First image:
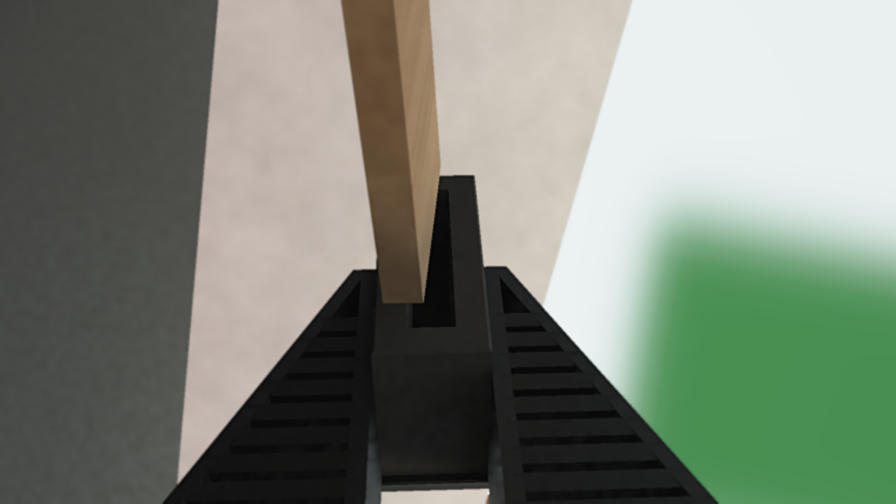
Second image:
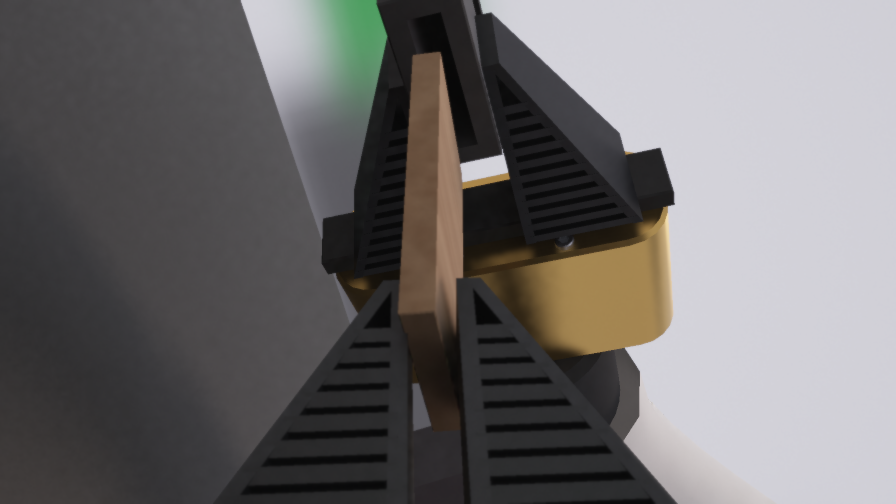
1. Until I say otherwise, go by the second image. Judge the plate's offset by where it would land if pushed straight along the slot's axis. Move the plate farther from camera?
No

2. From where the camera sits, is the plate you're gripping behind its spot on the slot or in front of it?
Behind

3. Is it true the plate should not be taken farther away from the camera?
Yes

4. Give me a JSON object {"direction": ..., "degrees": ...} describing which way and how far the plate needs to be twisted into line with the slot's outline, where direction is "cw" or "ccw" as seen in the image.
{"direction": "ccw", "degrees": 6}

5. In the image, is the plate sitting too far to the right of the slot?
No

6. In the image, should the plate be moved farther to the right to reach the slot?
Yes

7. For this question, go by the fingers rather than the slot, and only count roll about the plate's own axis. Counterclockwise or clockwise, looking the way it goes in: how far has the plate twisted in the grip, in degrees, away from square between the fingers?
counterclockwise, 8 degrees

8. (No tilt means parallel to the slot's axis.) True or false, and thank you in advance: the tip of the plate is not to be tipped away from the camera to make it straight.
False

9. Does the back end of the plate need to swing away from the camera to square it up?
No

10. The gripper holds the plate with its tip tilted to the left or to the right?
The tip is tilted to the right.

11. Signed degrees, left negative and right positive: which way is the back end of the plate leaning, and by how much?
-2°

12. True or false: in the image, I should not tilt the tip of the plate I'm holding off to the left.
False
